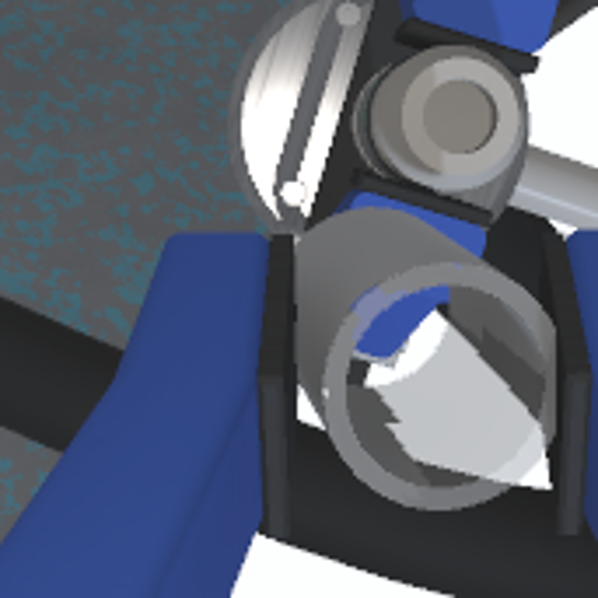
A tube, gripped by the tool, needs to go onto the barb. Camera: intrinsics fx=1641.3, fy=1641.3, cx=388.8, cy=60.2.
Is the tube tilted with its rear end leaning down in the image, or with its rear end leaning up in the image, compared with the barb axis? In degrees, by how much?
5° down
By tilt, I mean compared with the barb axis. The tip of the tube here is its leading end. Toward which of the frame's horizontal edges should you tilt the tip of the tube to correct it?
Toward the bottom edge
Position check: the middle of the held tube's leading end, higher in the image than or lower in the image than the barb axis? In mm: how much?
19.2 mm lower
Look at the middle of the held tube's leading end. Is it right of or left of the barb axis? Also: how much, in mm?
9.9 mm left
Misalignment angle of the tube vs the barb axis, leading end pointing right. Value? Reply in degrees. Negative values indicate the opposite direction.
-7
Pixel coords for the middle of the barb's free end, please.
[460, 116]
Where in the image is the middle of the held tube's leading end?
[370, 305]
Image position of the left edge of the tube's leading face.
[271, 308]
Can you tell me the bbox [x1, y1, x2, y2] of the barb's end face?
[402, 58, 518, 175]
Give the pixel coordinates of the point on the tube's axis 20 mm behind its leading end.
[410, 348]
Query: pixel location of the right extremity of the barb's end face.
[518, 116]
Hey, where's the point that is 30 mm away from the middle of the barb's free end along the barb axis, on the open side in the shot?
[498, 111]
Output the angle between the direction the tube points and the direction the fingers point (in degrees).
26
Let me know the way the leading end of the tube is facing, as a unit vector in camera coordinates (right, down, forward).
[-0.19, -0.04, 0.98]
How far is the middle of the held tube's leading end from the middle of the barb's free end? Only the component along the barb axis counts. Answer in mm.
Can't tell exactly from nearly end-on: roughly 0 to 9 mm. A side view would help.
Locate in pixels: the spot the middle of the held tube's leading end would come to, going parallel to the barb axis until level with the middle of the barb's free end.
[366, 299]
